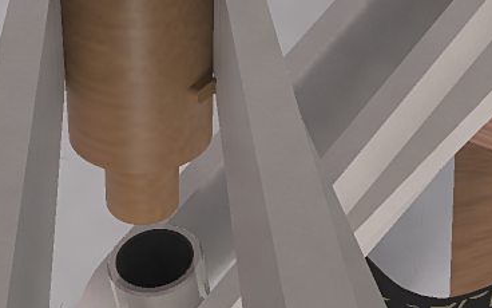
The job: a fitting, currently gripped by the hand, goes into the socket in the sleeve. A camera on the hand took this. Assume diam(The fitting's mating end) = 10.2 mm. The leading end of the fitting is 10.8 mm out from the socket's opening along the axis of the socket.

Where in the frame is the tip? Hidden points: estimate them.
(142, 203)

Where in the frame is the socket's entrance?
(154, 257)

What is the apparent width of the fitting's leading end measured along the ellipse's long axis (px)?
69 px

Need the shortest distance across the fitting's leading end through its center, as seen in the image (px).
42 px

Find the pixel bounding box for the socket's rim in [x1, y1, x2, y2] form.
[117, 230, 191, 285]

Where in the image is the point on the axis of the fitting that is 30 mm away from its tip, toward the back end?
(137, 11)

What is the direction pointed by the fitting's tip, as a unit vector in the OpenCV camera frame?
[0.01, 0.88, 0.48]

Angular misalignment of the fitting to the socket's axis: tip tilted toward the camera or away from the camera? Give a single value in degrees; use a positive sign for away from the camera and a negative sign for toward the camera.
-6

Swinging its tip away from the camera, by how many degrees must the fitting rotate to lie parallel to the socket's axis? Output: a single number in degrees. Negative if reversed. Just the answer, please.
6

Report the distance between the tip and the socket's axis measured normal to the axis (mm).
0 mm
